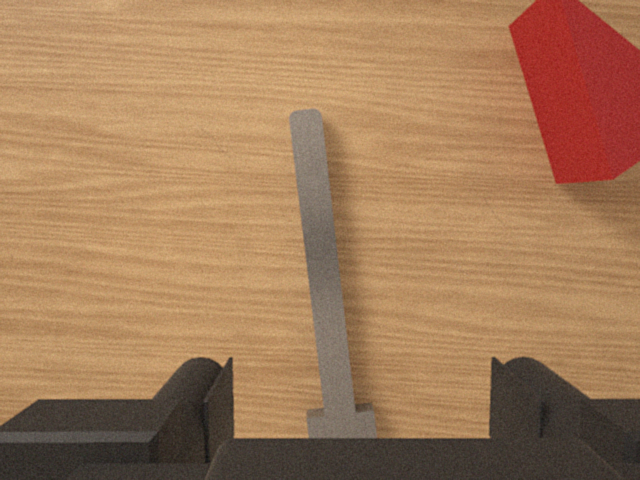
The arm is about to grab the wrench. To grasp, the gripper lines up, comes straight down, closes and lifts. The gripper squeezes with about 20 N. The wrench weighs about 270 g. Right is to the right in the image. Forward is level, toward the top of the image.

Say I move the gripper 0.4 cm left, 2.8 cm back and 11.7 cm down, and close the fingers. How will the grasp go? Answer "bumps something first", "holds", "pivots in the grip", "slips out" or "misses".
holds

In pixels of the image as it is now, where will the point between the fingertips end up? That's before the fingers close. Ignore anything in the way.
[331, 347]
